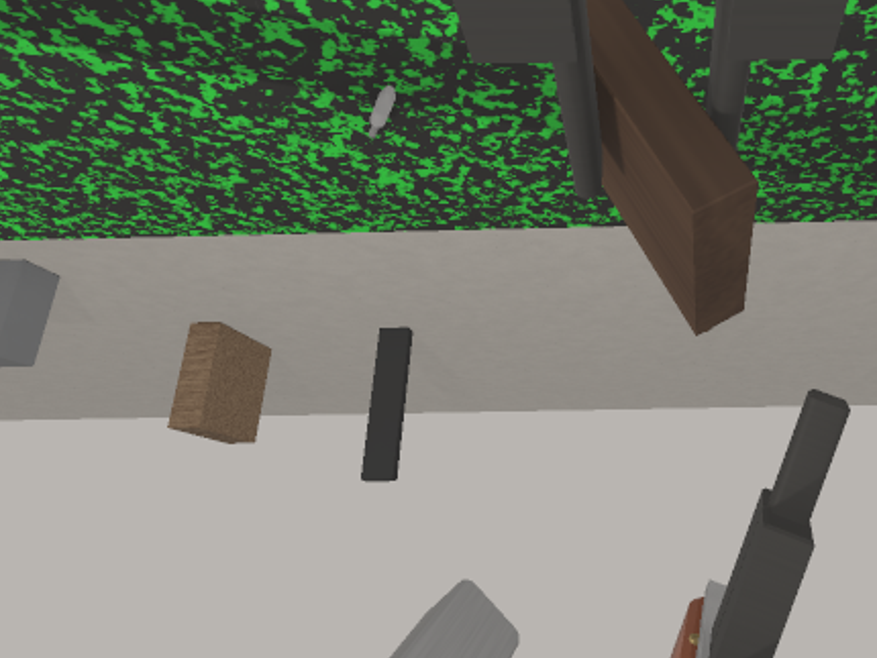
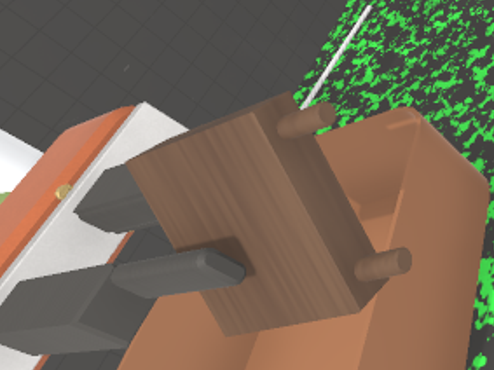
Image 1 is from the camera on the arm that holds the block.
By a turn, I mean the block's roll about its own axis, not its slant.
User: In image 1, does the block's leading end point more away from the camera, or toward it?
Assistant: Away

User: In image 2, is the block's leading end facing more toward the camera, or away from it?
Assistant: Toward

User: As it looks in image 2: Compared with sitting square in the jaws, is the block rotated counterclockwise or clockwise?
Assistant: Clockwise
